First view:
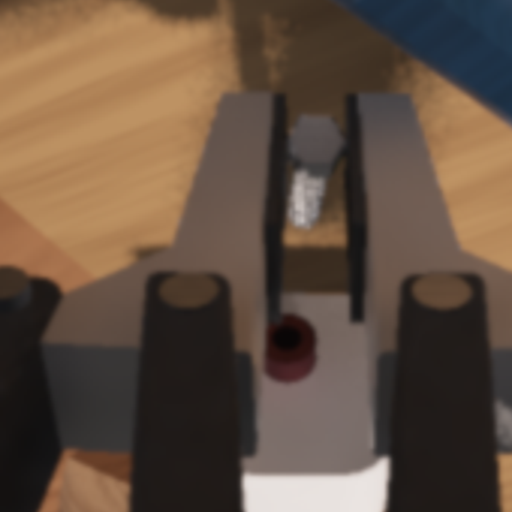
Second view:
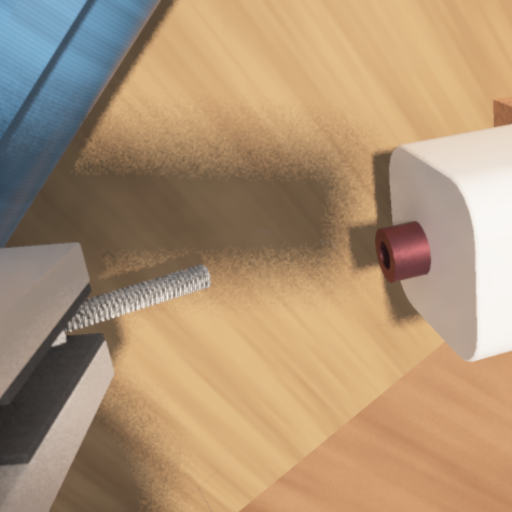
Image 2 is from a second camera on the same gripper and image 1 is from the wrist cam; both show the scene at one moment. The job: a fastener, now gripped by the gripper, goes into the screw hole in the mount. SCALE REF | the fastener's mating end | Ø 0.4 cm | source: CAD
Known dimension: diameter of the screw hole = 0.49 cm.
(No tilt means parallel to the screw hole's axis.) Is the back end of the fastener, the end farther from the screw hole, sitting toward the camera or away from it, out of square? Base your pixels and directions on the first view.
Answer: Toward the camera
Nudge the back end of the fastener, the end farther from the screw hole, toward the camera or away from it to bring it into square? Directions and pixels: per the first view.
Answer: Away from it
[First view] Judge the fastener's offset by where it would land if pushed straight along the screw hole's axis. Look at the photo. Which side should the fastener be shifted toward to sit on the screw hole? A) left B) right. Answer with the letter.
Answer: A
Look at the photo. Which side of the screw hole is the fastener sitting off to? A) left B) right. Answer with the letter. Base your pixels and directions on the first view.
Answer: B
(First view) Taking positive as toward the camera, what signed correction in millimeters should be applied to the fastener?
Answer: +1.5 mm
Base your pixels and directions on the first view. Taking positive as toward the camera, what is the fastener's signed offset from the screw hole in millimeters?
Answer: -1.5 mm
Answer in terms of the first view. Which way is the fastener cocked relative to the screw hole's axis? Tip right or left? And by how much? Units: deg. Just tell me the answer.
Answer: left, 3°
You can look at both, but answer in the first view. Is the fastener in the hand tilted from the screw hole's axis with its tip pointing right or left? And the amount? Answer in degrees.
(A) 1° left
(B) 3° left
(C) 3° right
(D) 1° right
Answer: B
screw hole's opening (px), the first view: [286, 337]
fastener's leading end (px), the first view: [303, 214]
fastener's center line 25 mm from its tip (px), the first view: [315, 146]
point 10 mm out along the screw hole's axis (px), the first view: [285, 303]
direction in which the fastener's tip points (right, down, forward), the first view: [-0.08, 0.50, 0.86]
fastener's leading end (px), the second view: [205, 275]
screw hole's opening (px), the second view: [385, 255]
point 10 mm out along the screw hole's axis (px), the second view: [329, 268]
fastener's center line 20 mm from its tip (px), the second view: [79, 315]
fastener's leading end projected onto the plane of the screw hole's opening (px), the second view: [380, 237]
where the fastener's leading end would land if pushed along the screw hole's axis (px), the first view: [304, 329]
